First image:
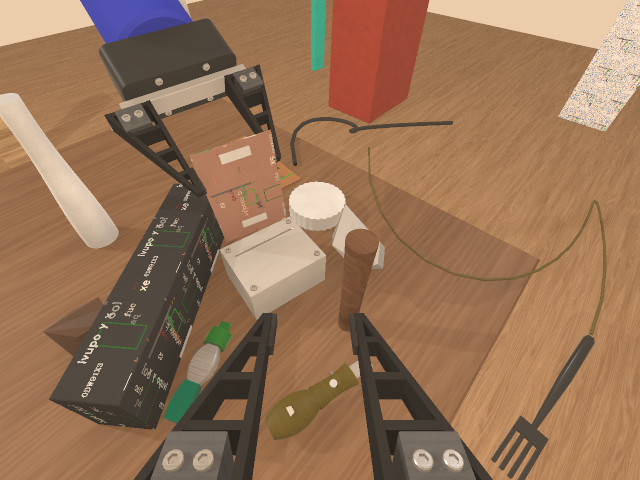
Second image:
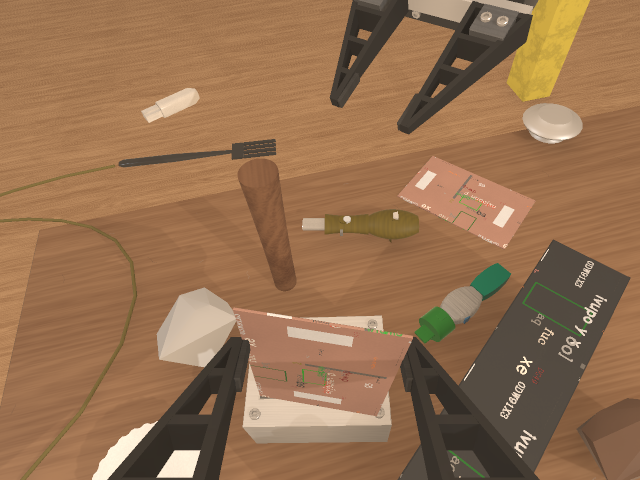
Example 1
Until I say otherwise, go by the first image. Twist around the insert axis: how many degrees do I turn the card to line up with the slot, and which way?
9°, counterclockwise

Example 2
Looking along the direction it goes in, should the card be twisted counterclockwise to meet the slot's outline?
Yes.

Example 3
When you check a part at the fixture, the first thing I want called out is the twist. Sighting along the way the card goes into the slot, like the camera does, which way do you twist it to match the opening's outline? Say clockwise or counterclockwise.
counterclockwise

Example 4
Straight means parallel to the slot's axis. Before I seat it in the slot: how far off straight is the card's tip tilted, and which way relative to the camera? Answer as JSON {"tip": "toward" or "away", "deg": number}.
{"tip": "away", "deg": 2}

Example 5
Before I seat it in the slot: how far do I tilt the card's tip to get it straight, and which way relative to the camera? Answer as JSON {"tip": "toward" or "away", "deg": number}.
{"tip": "toward", "deg": 2}

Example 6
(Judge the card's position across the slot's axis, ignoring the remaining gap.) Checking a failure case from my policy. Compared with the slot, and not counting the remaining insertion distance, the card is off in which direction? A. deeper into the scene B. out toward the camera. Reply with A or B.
A

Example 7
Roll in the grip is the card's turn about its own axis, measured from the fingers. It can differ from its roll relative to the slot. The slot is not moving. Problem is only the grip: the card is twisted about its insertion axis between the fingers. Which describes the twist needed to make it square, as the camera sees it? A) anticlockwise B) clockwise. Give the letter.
A

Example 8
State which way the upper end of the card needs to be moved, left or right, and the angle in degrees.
Right, 4 degrees

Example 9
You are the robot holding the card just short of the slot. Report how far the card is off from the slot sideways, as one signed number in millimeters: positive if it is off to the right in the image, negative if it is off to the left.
-4.4 mm

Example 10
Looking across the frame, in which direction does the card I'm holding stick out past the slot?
To the left.

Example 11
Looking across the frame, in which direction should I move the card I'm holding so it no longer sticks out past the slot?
To the right.
